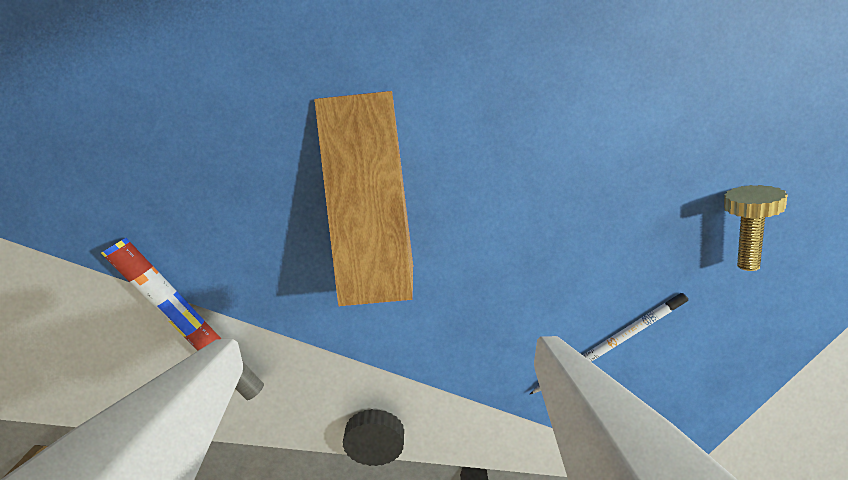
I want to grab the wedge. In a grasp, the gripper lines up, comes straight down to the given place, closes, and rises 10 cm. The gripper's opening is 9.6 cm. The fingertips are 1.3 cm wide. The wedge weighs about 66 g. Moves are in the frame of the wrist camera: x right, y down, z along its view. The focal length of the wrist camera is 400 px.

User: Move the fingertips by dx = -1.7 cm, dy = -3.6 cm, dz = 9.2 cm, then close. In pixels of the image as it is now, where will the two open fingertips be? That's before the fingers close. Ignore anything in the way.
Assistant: (285, 240) and (458, 239)

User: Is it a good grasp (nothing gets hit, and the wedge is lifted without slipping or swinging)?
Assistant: No

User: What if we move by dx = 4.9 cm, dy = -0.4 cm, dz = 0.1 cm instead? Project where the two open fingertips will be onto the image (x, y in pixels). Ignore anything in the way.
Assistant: (391, 342) and (682, 339)

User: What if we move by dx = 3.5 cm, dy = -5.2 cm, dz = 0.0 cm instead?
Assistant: (348, 194) and (642, 193)

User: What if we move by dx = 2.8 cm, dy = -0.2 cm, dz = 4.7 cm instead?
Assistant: (353, 320) and (569, 318)

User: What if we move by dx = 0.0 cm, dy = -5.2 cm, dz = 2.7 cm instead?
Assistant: (272, 200) and (516, 199)

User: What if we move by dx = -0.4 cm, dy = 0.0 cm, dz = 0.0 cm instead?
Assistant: (227, 353) and (522, 351)

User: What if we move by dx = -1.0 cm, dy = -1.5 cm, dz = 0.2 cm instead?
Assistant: (211, 306) and (502, 304)

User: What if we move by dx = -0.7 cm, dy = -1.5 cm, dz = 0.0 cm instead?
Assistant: (219, 307) and (514, 305)

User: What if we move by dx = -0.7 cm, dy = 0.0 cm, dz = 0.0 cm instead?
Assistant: (219, 353) and (515, 351)
